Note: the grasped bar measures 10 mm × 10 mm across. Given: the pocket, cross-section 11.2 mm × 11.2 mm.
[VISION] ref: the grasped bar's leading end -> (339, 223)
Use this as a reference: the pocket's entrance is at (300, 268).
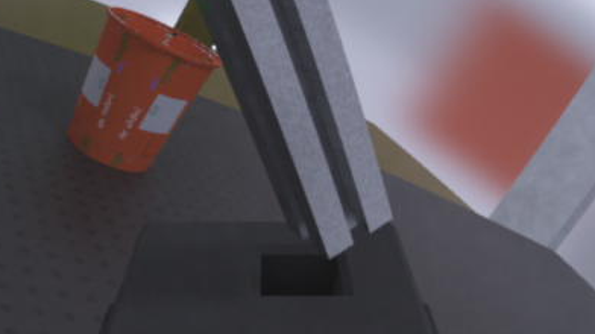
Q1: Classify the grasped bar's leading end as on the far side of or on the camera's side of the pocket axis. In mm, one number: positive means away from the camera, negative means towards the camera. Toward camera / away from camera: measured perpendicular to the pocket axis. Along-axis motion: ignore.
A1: -1.6
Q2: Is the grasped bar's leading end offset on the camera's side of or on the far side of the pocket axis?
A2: camera's side
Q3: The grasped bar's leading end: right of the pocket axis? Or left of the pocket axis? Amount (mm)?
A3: 4.9 mm right
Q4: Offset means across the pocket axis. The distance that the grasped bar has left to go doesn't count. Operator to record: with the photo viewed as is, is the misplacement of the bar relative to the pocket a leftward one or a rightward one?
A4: Rightward
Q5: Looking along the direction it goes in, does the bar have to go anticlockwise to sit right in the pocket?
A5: No
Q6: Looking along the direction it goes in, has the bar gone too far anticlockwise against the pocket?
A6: Yes
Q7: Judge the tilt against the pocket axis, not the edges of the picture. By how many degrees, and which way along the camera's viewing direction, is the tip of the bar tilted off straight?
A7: 7° away from the camera
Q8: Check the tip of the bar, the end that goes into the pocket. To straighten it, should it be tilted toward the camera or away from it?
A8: Toward the camera
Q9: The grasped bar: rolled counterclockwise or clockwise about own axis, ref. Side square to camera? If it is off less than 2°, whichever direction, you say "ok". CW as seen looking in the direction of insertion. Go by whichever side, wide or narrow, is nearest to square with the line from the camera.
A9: counterclockwise
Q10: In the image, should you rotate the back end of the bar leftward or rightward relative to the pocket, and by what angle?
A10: Rightward, 19°
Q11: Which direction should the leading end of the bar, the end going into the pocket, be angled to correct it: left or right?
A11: left
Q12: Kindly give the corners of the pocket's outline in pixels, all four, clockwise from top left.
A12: (260, 248), (337, 248), (345, 291), (260, 291)
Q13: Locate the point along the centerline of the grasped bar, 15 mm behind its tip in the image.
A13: (304, 122)
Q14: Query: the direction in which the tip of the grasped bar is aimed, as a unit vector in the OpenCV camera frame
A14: [0.33, 0.73, 0.60]
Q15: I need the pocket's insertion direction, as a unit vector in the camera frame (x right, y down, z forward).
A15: [0.00, 0.83, 0.56]
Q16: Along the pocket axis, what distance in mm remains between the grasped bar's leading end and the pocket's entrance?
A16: 8.2 mm
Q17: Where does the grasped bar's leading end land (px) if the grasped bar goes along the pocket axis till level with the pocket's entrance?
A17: (336, 276)
